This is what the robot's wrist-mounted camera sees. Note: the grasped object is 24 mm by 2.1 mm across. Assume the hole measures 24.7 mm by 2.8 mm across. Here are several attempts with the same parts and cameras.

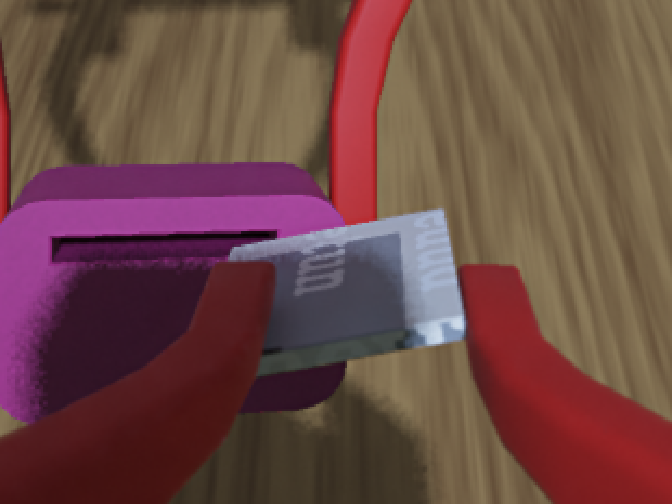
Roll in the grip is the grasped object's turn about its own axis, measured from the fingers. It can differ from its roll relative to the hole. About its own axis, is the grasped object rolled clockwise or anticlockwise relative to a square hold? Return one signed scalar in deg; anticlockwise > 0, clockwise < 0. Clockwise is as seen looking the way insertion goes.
12
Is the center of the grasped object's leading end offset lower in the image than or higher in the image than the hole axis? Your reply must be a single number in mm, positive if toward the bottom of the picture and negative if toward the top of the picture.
-1
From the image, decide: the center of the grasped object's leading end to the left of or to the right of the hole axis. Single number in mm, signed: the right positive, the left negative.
19
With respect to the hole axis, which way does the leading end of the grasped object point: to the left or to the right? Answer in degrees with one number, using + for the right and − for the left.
10
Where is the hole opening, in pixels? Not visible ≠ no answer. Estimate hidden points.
[166, 247]
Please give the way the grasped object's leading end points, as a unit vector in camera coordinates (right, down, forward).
[-0.02, -0.13, 0.99]

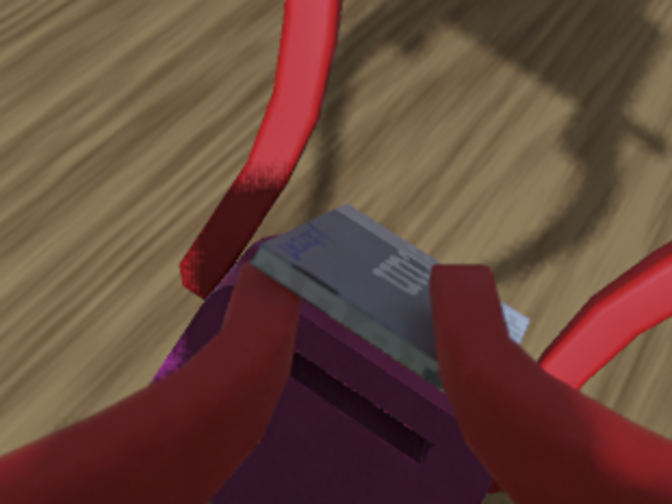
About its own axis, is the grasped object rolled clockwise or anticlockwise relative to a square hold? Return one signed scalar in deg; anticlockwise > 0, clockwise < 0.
-30
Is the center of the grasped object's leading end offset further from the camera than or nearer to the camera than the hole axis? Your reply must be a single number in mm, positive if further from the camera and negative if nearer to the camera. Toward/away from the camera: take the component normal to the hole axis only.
-18
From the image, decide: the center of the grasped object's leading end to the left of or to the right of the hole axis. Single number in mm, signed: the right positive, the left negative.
6
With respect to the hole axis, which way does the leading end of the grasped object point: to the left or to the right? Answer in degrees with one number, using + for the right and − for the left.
8
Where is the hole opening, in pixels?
[336, 394]
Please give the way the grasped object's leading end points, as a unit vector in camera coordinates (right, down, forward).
[0.20, 0.04, 0.98]

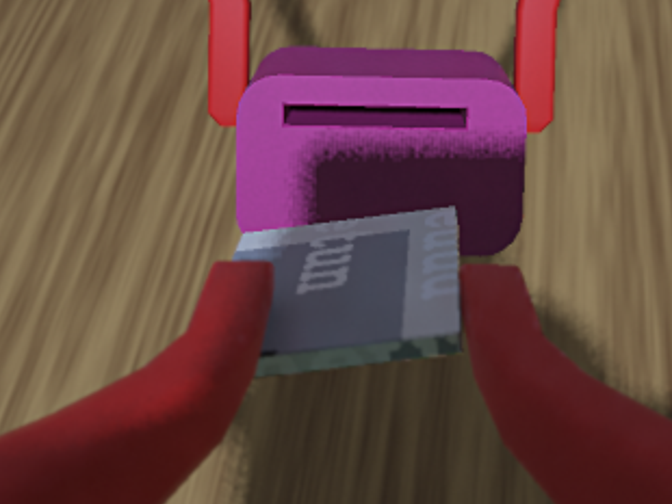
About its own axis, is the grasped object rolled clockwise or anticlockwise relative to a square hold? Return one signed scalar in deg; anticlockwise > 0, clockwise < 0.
10
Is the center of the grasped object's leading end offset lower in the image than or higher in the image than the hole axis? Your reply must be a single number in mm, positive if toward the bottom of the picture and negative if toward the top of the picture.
6
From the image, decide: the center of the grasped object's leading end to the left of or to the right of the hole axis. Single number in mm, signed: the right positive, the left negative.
-3
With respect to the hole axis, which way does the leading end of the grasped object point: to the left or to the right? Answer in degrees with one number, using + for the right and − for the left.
3
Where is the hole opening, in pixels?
[375, 117]
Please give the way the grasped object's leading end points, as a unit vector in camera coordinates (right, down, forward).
[0.04, -0.18, 0.98]
